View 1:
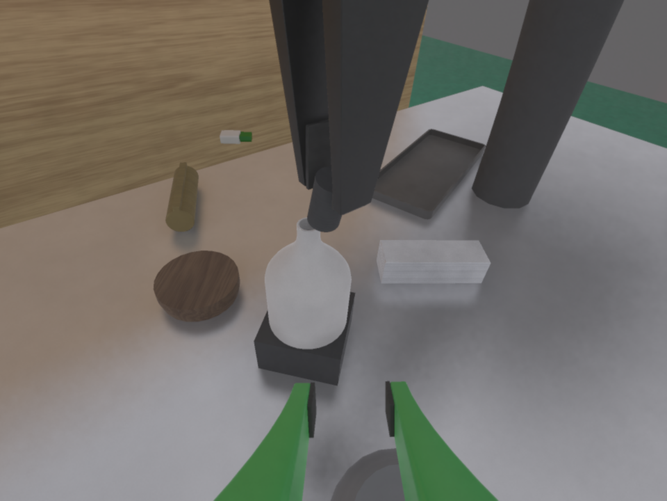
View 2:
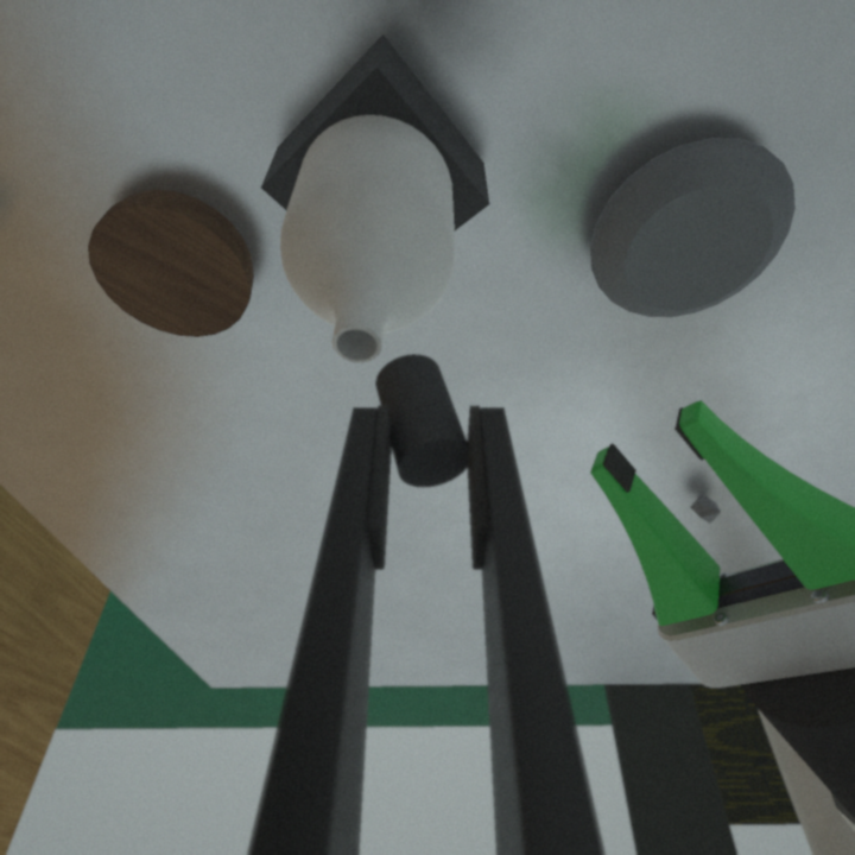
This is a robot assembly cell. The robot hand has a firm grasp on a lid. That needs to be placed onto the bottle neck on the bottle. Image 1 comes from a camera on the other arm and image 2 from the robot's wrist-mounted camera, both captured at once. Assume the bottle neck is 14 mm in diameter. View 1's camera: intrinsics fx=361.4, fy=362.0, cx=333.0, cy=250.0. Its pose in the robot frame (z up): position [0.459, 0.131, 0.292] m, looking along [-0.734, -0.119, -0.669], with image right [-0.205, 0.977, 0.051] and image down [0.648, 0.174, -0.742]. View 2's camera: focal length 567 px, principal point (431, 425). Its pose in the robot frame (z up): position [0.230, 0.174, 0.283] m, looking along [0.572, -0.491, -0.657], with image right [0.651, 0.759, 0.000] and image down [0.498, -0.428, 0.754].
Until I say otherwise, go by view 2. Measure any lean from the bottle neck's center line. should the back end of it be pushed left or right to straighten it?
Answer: left
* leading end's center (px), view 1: (323, 219)
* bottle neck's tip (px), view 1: (308, 224)
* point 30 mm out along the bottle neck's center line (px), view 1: (308, 179)
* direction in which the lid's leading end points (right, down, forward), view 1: [-0.19, 0.58, 0.79]
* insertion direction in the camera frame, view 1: [-0.05, 0.74, 0.67]
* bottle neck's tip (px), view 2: (357, 345)
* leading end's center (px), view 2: (408, 378)
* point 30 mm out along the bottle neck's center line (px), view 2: (346, 425)
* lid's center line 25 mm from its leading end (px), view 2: (430, 450)
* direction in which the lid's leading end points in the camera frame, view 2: [-0.24, -0.74, 0.63]
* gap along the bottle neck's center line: 12.9 mm
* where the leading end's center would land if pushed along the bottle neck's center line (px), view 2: (409, 347)
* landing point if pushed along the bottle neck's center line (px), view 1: (322, 237)

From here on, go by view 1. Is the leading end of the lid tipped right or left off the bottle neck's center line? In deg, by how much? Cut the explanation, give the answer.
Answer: left, 8 degrees

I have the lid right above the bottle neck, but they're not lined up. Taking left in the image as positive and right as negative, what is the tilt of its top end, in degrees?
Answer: -8°
